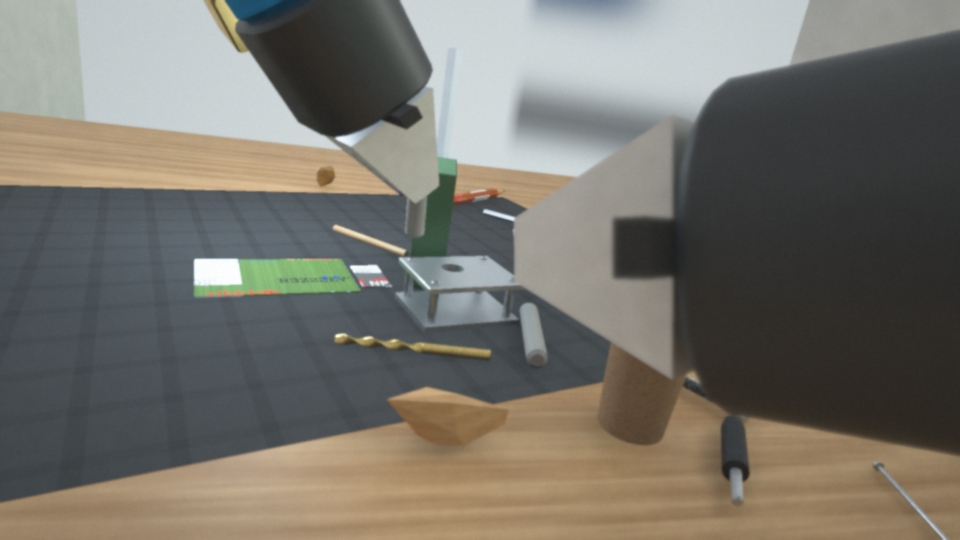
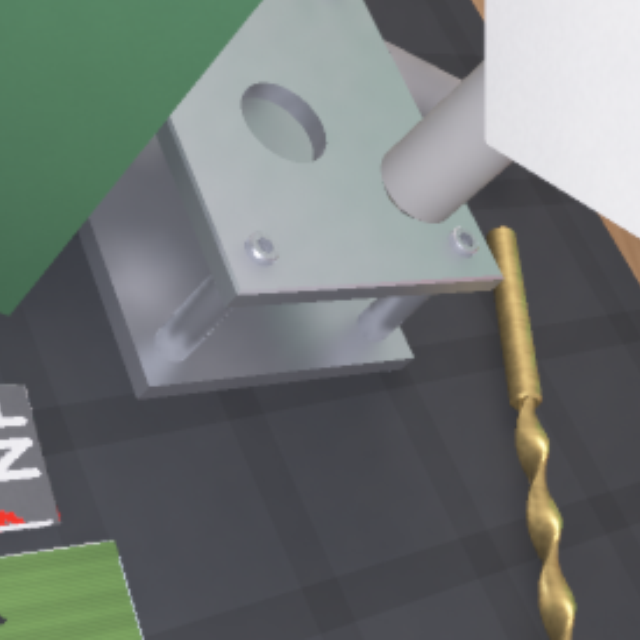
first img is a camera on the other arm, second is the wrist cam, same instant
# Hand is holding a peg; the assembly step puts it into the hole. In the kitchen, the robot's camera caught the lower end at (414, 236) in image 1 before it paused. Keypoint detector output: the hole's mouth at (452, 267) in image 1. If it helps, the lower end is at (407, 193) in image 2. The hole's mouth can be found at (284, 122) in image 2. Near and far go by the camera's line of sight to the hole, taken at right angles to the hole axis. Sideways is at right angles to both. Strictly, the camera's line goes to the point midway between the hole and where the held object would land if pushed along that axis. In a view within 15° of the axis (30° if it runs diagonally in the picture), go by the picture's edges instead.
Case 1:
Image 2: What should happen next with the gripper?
Shift the peg 17.0 mm left and 16.6 mm farther from the camera. Then slide it straight in.
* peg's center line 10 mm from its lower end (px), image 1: (415, 218)
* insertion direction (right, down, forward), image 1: [-0.15, 0.93, 0.33]
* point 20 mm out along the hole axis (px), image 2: (370, 24)
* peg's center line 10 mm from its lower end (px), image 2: (461, 145)
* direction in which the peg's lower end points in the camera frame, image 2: [-0.58, 0.57, 0.58]
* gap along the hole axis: 17.2 mm
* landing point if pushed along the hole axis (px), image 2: (326, 274)
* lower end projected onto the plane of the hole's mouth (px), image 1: (410, 266)

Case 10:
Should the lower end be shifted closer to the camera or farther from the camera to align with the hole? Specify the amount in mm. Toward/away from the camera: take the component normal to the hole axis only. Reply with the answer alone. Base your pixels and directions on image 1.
5.9 mm farther

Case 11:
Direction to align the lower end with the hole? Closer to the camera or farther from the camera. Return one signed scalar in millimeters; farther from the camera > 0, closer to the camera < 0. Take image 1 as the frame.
+5.9

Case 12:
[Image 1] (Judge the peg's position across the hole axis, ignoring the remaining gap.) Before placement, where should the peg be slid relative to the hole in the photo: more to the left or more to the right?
It should be slid more to the right.

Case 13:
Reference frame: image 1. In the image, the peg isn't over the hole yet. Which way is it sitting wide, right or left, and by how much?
Left, 23.0 mm
